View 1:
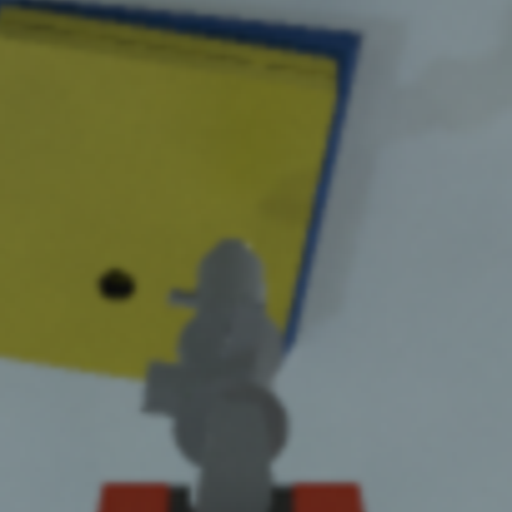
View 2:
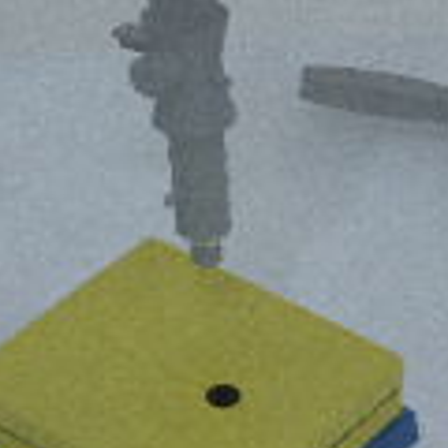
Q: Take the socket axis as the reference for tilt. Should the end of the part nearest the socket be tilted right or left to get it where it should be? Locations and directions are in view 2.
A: left
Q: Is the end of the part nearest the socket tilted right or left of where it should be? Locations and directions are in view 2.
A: right
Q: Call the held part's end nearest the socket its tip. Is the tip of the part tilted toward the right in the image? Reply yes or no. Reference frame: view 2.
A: yes
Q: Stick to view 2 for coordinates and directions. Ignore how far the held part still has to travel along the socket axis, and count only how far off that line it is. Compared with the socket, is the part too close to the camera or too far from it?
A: Too far
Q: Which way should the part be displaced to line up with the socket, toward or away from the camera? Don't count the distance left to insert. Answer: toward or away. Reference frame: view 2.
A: toward
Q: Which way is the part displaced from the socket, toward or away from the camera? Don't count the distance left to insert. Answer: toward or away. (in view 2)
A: away
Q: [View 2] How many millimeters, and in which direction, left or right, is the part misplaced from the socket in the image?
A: 2 mm, left
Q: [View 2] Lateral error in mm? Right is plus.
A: -2 mm
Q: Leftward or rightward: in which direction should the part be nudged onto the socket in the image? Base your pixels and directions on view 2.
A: Rightward
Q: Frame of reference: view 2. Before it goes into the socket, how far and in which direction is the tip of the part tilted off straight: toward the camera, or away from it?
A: 3.6° toward the camera
